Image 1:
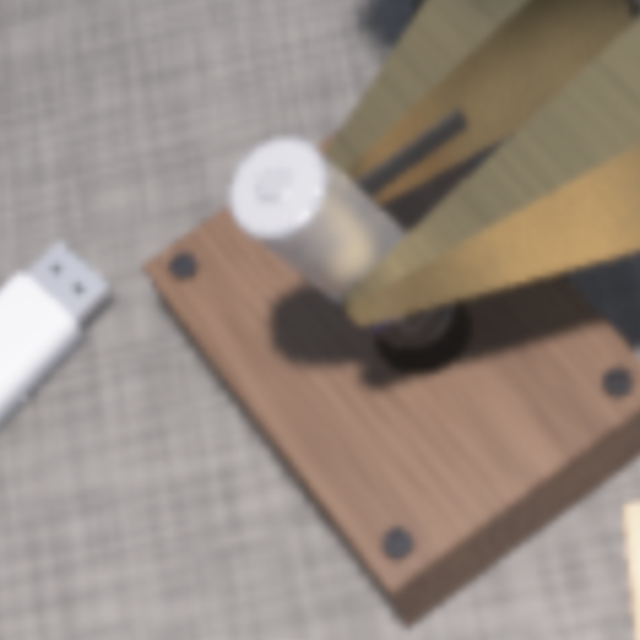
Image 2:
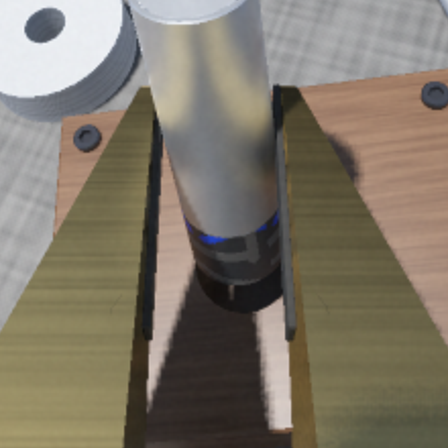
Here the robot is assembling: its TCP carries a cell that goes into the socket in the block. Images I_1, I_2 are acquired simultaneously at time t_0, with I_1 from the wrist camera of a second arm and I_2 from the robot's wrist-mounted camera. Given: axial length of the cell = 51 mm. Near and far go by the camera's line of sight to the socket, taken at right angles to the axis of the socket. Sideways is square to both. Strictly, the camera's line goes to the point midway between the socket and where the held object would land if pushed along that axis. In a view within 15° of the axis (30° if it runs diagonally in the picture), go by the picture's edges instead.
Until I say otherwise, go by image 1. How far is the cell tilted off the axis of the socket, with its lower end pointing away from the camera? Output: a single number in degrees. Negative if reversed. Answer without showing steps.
3
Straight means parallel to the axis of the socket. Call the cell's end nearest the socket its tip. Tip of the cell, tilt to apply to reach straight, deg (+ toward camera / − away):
3°
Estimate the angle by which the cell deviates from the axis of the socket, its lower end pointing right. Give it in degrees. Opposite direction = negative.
16
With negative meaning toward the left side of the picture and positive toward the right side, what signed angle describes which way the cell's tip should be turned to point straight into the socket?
-16°
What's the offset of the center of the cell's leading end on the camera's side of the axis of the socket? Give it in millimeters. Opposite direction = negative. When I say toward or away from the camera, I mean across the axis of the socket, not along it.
-0.5
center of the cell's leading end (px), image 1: (414, 304)
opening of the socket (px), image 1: (422, 331)
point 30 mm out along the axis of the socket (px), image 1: (399, 242)
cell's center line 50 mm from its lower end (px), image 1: (276, 186)
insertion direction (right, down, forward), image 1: [0.01, 0.36, 0.93]
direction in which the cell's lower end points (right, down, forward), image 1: [0.26, 0.22, 0.94]
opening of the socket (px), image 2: (244, 259)
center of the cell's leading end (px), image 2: (239, 242)
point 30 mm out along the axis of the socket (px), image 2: (210, 191)
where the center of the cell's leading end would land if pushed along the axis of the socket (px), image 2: (247, 259)
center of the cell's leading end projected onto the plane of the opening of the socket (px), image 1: (420, 328)
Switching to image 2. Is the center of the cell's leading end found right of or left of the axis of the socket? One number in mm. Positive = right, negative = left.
0.5
